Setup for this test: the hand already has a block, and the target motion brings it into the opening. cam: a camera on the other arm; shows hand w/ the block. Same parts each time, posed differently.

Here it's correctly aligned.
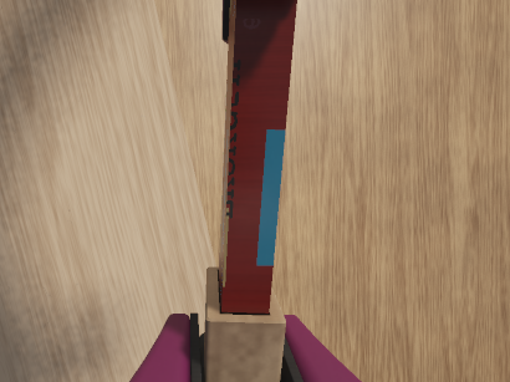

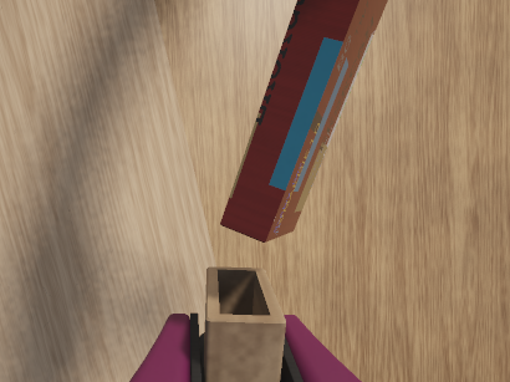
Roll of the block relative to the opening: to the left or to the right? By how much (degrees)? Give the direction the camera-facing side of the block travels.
Left, 22.1 degrees

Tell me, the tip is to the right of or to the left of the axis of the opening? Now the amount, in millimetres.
Right, 3.7 mm
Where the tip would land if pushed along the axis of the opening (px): (256, 290)
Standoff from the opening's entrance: 14.2 mm

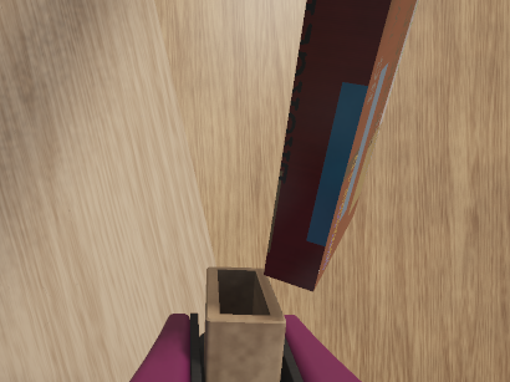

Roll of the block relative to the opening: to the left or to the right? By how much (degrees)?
Left, 26.9 degrees

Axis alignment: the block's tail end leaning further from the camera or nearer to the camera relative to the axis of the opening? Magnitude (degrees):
Nearer, 21.3 degrees

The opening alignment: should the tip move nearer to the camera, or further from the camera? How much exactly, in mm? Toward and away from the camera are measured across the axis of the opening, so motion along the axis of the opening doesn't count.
Further, 5.2 mm

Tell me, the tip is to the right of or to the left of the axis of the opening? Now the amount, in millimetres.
Right, 14.4 mm
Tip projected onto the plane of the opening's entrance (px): (305, 303)
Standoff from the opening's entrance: 13.0 mm

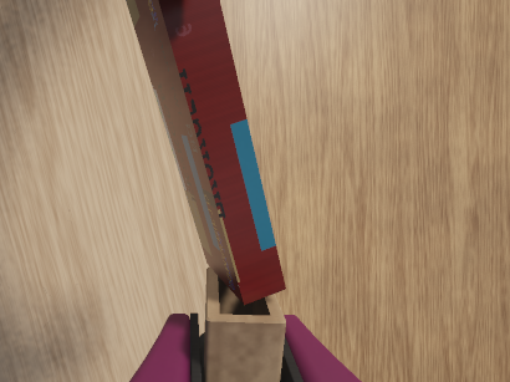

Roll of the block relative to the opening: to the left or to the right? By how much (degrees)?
Right, 15.3 degrees

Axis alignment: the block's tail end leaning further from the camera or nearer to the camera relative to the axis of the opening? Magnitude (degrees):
Nearer, 7.3 degrees

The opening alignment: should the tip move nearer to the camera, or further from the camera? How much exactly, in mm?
Nearer, 3.6 mm

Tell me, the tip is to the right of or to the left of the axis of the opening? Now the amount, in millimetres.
Right, 0.1 mm
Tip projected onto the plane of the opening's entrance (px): (241, 284)
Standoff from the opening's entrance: 2.2 mm

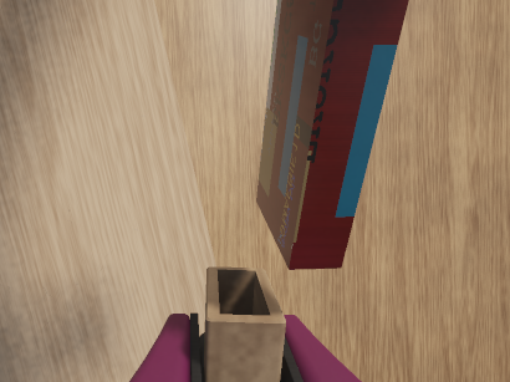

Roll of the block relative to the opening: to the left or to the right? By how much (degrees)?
Right, 6.4 degrees

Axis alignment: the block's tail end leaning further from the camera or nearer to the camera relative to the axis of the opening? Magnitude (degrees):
Nearer, 15.0 degrees

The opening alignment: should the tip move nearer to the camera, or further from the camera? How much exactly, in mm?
Further, 5.4 mm

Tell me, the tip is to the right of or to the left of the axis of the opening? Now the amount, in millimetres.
Right, 10.1 mm
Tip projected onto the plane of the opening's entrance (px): (285, 301)
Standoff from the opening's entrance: 15.2 mm

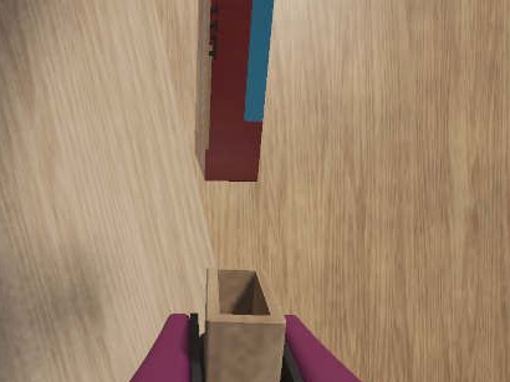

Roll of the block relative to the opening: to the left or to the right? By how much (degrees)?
Right, 5.5 degrees

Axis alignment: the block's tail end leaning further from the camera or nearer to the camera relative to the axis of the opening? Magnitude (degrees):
Nearer, 7.0 degrees

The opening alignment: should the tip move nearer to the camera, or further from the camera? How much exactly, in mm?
Further, 1.1 mm

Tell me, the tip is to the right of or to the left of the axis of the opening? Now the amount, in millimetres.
Left, 5.5 mm
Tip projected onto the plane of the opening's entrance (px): (216, 289)
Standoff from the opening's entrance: 27.2 mm

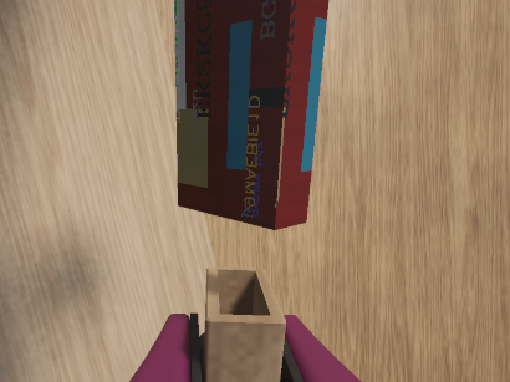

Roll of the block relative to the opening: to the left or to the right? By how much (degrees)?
Right, 41.2 degrees

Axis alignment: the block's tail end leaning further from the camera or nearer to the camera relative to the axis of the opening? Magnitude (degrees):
Nearer, 2.6 degrees

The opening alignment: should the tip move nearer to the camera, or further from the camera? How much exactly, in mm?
Further, 1.1 mm

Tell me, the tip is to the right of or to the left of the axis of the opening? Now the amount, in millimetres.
Left, 1.7 mm
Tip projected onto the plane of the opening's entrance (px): (232, 290)
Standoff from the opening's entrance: 17.3 mm
